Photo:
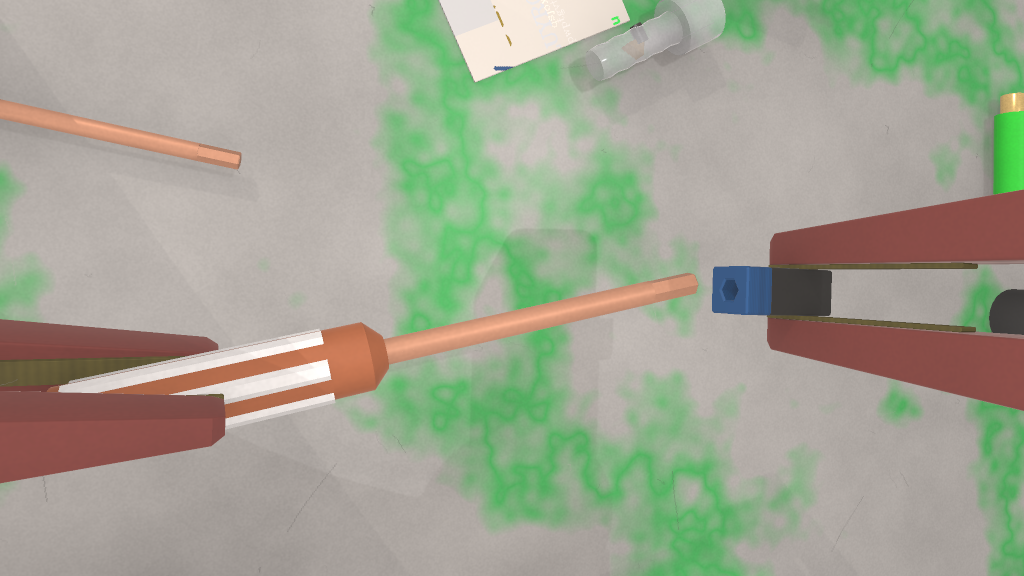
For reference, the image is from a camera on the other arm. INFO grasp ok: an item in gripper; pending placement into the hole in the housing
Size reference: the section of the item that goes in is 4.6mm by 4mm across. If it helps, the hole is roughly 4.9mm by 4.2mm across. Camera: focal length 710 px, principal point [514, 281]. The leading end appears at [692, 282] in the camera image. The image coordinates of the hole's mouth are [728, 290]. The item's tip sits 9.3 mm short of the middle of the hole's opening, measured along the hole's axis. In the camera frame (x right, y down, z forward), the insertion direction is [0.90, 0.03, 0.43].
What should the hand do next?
Tilt the item's back end 13° up in the image and 8° toward the camera, pivoting on its leading end. Twist it 7° counterclockwise, as seen from its back end. Move the item 1.2 mm down in the image. Then guide it straight in.
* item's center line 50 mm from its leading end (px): [455, 336]
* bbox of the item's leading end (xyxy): [686, 272, 699, 292]
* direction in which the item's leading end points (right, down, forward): [0.93, -0.19, 0.30]
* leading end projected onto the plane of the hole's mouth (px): [728, 284]
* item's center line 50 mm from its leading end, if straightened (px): [462, 274]
